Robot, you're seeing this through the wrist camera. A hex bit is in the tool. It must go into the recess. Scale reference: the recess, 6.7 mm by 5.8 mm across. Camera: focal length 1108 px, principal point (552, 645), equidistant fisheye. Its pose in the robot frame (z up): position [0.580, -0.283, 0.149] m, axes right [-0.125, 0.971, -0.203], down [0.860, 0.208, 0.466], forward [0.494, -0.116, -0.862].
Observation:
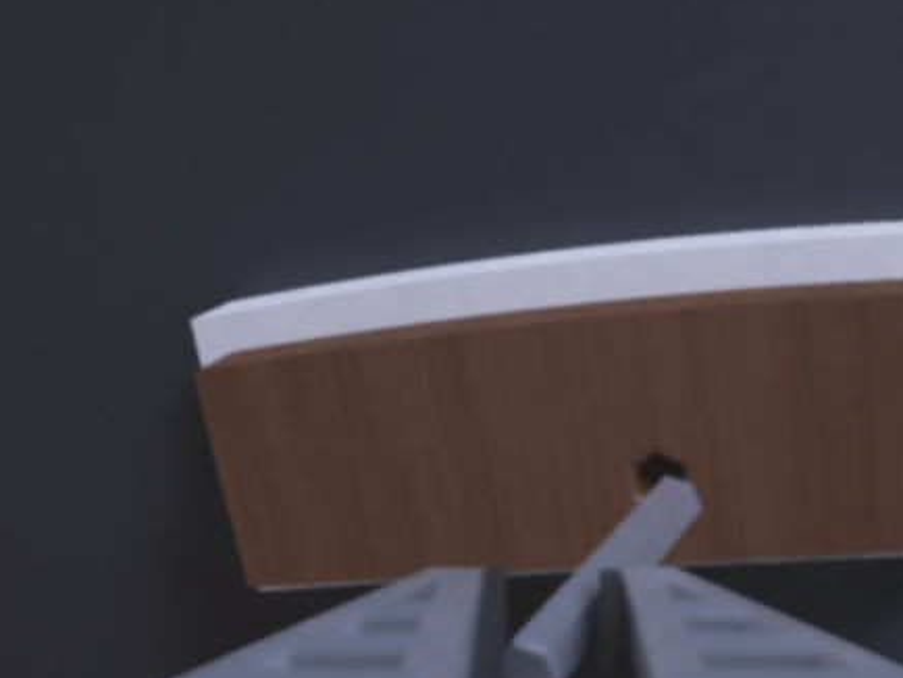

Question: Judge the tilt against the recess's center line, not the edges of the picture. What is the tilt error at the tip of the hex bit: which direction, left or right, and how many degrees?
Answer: Right, 11°
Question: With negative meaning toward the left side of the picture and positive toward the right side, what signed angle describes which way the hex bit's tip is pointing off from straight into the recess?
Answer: +11°
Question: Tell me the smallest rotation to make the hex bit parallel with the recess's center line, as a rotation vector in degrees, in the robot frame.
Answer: [-12, -3, 0]
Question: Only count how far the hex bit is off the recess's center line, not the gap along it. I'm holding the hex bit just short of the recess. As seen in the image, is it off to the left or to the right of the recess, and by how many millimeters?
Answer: To the right, 2.5 mm
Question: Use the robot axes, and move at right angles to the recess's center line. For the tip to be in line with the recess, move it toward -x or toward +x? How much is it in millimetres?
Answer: +x, 2.3 mm
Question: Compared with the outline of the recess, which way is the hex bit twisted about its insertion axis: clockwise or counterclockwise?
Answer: It's twisted counterclockwise.
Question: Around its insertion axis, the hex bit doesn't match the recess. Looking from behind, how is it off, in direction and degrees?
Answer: Counter-clockwise by 15°
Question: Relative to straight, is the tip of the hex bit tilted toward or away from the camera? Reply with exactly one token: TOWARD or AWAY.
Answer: TOWARD
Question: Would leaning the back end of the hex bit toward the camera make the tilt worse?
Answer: No
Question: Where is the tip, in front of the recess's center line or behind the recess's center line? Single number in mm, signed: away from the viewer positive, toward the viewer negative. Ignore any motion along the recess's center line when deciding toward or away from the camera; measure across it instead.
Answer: -2.7
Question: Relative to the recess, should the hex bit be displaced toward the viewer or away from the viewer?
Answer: Away from the viewer
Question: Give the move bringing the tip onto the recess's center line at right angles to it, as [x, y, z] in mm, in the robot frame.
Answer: [2.3, -2.8, 0.0]
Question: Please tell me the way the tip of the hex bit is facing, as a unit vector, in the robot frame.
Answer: [-0.06, 0.20, -0.98]
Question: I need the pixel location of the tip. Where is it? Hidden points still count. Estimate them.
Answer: (676, 500)
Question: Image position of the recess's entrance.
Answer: (658, 481)
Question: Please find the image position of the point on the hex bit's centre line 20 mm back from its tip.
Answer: (610, 575)
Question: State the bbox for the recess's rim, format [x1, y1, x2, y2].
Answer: [633, 456, 684, 506]
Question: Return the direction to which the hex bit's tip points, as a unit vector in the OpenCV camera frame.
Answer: [0.40, -0.47, 0.79]
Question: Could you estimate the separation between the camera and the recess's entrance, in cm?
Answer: 13.3 cm
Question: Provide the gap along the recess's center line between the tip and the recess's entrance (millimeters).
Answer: 11.2 mm
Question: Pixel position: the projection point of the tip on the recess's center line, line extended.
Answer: (647, 514)
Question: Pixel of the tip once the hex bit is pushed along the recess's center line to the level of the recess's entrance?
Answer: (685, 467)
